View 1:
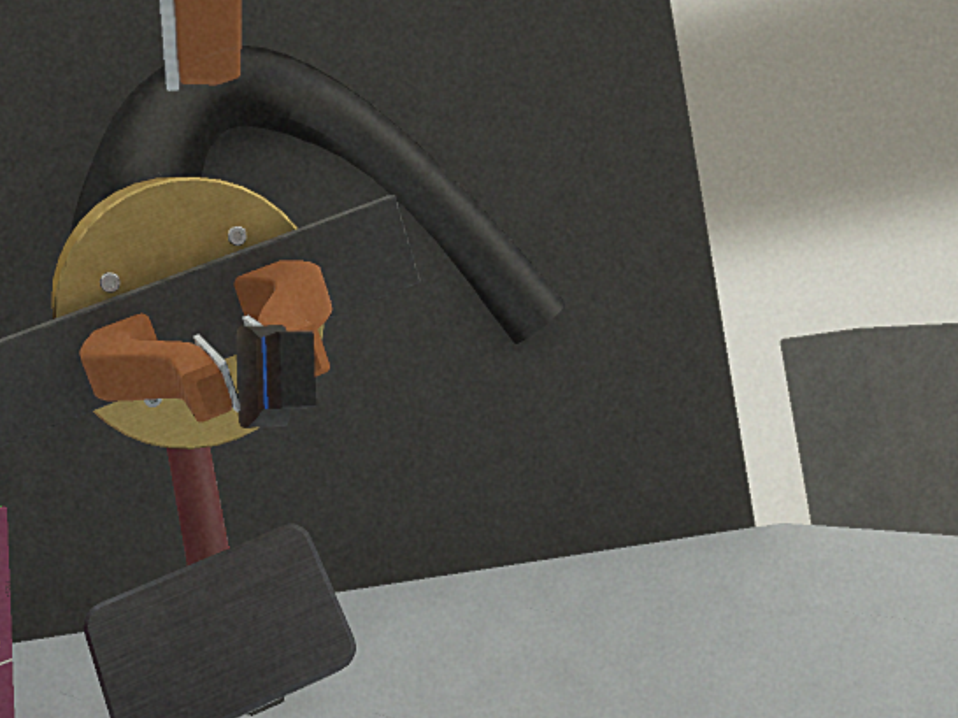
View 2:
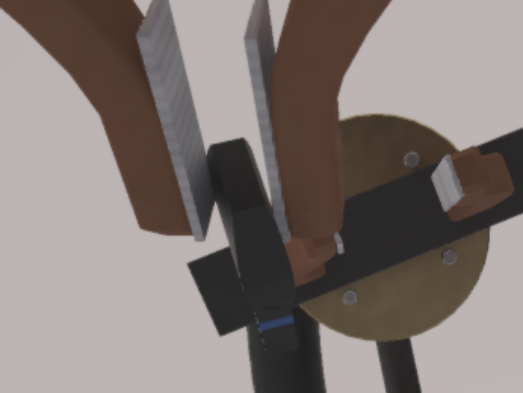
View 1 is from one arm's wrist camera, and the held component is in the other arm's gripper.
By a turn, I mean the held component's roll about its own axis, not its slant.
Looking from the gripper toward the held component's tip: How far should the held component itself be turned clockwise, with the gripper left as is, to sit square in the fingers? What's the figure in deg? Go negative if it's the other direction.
20
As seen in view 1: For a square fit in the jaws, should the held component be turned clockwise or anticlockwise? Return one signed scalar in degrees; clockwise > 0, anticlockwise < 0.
-20
